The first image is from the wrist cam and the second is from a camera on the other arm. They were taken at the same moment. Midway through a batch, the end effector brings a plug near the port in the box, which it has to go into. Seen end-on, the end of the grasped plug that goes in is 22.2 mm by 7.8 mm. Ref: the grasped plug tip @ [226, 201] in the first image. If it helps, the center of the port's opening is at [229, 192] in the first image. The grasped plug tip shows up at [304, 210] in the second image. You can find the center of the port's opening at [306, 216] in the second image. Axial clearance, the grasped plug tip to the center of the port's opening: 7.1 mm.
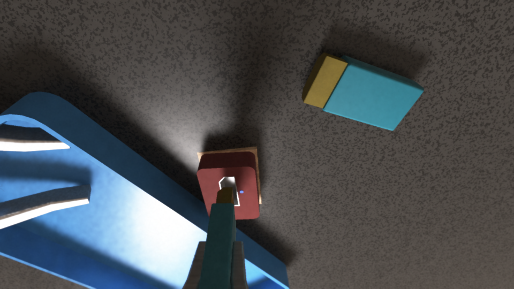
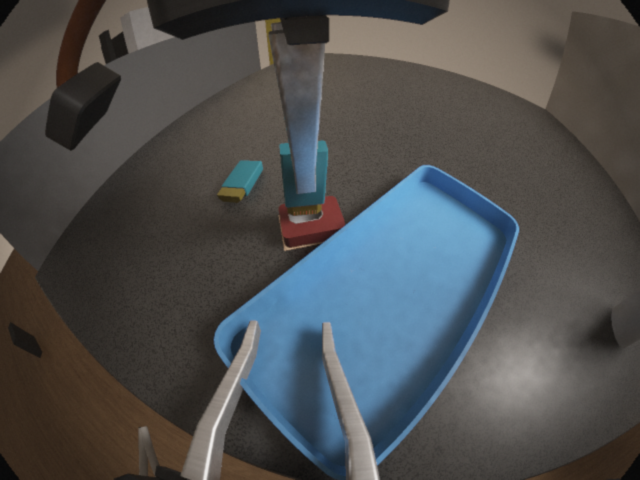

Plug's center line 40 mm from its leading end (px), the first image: [218, 280]
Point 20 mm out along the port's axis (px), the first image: [225, 222]
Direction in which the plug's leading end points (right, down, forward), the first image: [0.00, -0.64, 0.77]
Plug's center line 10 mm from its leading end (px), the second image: [304, 200]
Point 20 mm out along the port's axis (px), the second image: [304, 196]
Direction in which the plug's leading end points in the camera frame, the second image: [-0.04, 0.56, 0.83]
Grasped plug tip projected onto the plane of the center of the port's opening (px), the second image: [305, 217]
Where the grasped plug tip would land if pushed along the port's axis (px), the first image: [227, 190]

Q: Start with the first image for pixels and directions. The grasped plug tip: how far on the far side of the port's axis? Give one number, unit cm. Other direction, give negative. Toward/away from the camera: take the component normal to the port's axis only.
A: -0.08

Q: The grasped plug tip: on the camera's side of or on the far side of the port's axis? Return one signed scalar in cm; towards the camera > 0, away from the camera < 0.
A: 0.08

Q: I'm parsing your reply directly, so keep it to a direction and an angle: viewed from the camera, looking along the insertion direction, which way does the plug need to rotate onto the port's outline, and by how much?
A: counterclockwise 4°

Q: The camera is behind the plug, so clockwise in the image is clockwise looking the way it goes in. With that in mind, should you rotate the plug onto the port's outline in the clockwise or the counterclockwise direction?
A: Rotate it in the counterclockwise direction.
